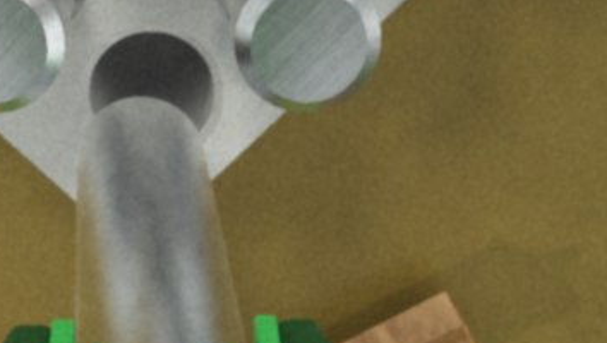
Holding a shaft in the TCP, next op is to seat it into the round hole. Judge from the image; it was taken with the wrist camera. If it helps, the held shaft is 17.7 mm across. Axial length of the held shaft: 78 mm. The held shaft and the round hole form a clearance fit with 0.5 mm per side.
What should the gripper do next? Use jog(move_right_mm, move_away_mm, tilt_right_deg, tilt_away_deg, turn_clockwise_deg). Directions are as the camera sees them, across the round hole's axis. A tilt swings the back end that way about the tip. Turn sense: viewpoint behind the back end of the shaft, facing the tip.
jog(1.6, -3.4, -3, 0, 0)
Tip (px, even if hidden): (140, 153)
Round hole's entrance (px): (151, 95)
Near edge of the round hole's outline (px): (153, 33)
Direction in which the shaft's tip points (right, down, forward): [-0.08, -0.45, 0.89]
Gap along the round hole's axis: 15.5 mm
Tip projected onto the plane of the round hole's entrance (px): (141, 117)
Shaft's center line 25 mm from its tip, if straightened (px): (137, 222)
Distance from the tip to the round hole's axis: 3.7 mm
